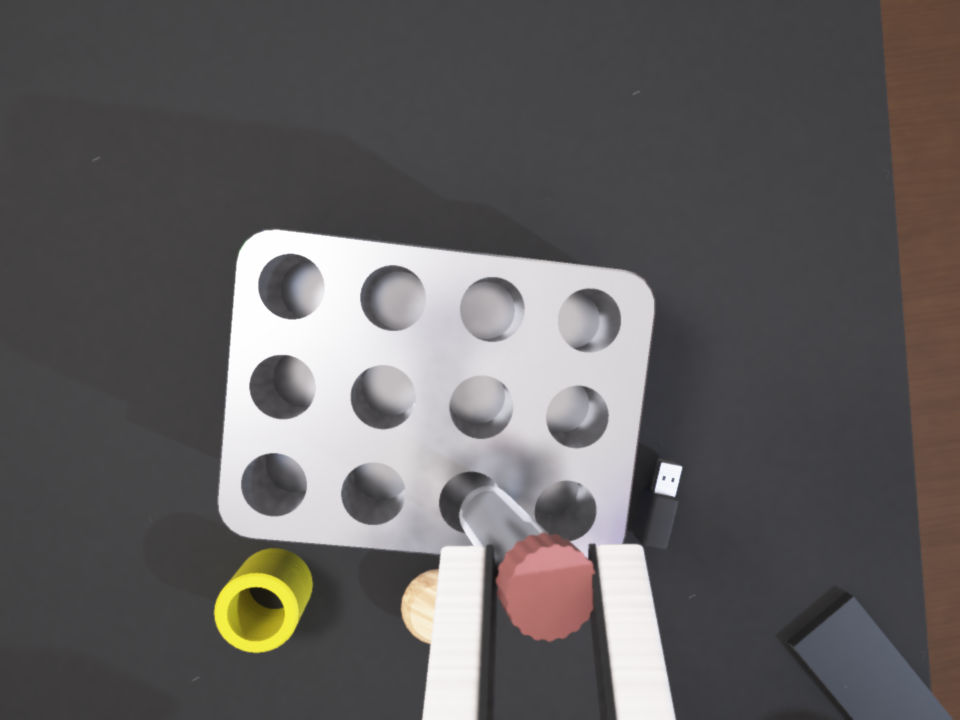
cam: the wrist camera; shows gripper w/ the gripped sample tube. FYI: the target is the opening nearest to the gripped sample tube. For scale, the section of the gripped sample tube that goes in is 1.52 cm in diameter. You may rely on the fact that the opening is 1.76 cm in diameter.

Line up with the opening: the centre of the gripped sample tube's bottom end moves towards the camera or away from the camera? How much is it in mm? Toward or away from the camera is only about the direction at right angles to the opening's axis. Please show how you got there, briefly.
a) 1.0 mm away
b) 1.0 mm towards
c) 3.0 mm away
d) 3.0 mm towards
Tip at (485, 512), opening at (470, 502)
Gap along the axis ≈ 1.4 mm
Pushed straight in, it lands at (485, 510)
Its miss has a component of 10.7 px away from the camera
Scale that way ≈ 3.52 px/mm
Offset = 10.7 / 3.52 = 3.0 mm
So: d

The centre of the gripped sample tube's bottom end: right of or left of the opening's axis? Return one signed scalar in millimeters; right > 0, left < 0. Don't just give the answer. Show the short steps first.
Tip at (485, 512), opening at (470, 502)
Gap along the axis ≈ 1.4 mm
Pushed straight in, it lands at (485, 510)
Its miss has a component of 13.1 px right
Scale that way ≈ 3.61 px/mm
Offset = 13.1 / 3.61 = 3.6 mm
So: 3.6

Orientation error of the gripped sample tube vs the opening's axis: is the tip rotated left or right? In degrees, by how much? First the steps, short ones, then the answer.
Tip at (485, 512)
50 mm back along its center line: (548, 588)
If it were straight, that would be at (503, 595)
The difference has a component of 45.9 px right
At about 5.14 px/mm, that's 45.9 / 5.14 = 8.9 mm
Its back end leans asin(8.9 / 50) = 10° that way, so its tip points left
So: Left, 10 degrees
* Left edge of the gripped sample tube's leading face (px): (461, 518)
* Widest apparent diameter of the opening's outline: 63 px
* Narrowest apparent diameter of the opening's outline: 61 px
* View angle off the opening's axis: 17 degrees
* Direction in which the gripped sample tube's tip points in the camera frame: [-0.24, -0.07, 0.97]
